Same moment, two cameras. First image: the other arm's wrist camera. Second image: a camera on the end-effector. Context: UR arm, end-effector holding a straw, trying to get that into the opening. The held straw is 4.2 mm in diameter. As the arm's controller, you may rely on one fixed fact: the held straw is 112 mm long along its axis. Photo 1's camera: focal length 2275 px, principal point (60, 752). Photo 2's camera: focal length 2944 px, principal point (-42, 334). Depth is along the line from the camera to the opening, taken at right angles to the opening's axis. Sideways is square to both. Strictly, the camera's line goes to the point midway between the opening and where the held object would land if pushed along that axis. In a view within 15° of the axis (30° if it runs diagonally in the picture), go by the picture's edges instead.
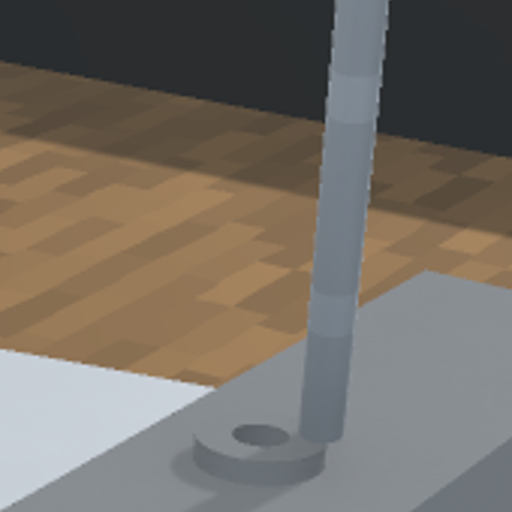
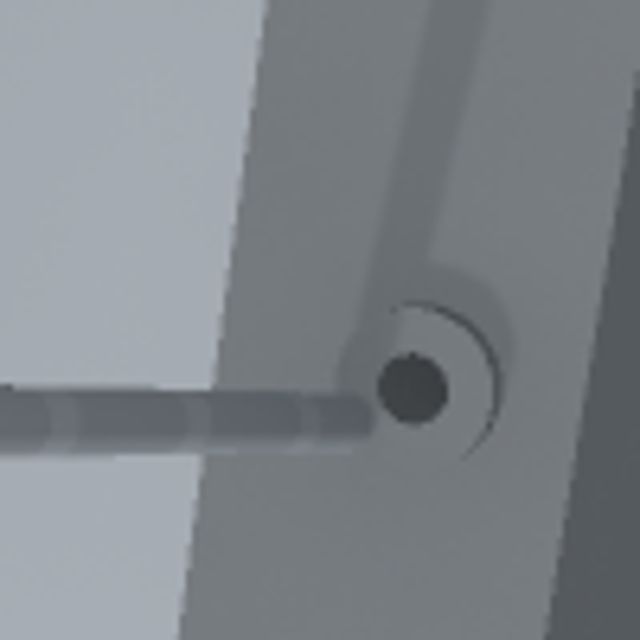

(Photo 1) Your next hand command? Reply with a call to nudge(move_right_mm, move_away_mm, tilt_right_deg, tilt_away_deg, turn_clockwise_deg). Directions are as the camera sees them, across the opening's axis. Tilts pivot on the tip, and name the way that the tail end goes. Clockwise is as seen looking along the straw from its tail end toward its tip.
nudge(-5.4, -1.0, 0, 9, 0)

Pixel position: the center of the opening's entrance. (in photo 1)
(260, 435)

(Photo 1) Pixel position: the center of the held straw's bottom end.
(321, 431)

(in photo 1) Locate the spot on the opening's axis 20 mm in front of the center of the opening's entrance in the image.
(279, 219)

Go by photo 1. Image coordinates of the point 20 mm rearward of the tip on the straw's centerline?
(340, 229)

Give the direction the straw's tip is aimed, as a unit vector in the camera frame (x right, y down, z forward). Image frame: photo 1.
[-0.01, 0.77, 0.63]

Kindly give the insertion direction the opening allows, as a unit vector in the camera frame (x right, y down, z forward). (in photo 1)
[-0.04, 0.86, 0.50]

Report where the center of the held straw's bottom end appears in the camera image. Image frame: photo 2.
(347, 421)

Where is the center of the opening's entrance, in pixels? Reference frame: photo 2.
(412, 389)

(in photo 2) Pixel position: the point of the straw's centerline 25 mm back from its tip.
(215, 421)

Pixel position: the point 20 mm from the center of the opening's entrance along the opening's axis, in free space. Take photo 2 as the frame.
(325, 432)

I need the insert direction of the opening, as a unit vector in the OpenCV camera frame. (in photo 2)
[0.43, -0.13, 0.89]

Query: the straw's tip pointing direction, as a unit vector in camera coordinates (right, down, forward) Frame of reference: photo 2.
[0.47, 0.03, 0.88]

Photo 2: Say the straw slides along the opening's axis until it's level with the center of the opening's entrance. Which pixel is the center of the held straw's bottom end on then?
(349, 420)

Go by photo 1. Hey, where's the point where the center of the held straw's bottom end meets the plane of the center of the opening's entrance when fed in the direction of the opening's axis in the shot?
(320, 436)

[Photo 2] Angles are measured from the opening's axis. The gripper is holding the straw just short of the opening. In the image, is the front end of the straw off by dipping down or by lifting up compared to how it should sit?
down

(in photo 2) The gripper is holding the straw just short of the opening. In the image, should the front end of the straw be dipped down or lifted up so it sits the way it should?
up
